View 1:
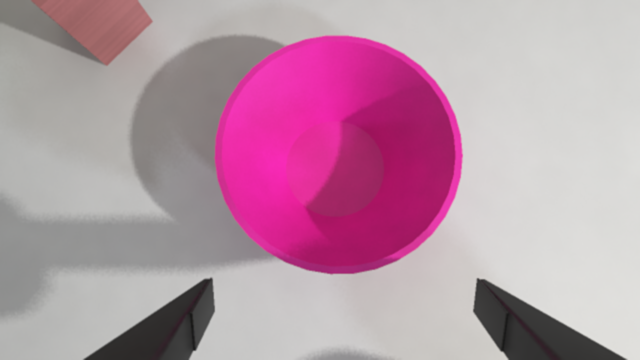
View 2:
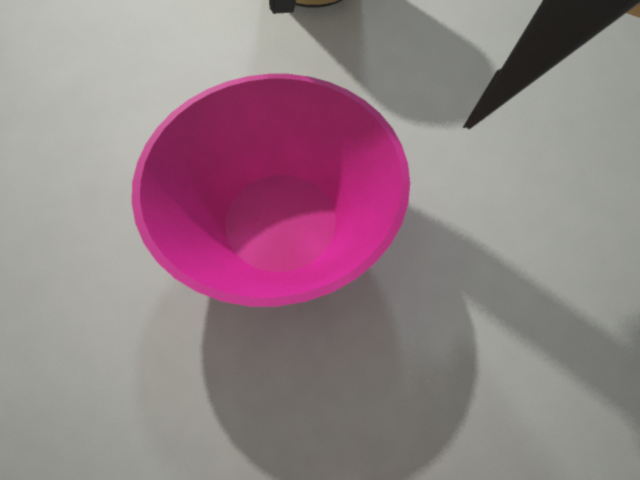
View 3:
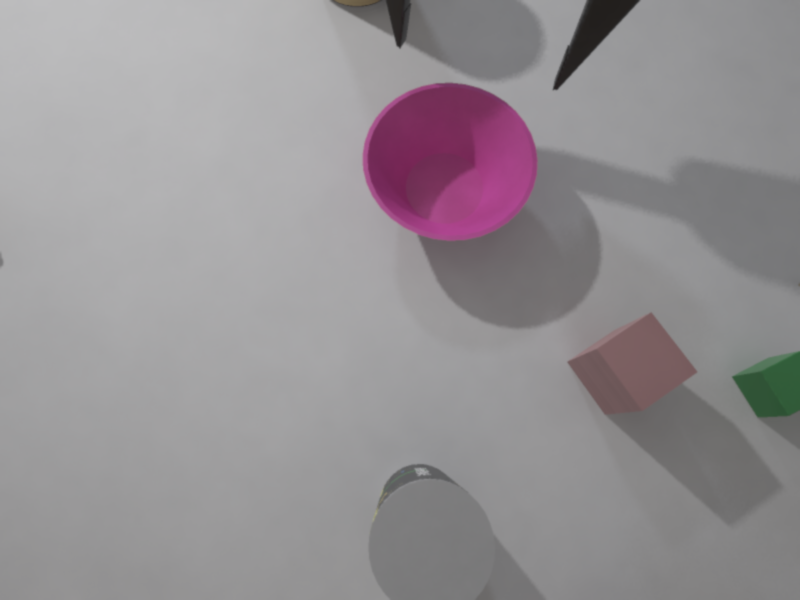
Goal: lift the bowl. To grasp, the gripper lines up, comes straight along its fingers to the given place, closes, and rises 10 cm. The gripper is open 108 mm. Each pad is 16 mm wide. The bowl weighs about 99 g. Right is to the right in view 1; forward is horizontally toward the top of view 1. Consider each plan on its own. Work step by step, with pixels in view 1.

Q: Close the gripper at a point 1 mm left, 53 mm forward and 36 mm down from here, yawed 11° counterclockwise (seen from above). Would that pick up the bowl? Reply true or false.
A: Open fingertips: (237, 203) and (433, 167)
Their height above the table: 25 mm
Way in: a finger hits the bowl at (456, 187).
Answer: false

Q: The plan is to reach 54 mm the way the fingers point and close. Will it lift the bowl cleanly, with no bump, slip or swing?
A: Open fingertips: (241, 241) and (434, 242)
Their height above the table: 13 mm
Way in: clear.
The fingers overlap it by 39 mm from their tips.
They meet a corner or a slope.
That's too steep for friction to hold.
Answer: No
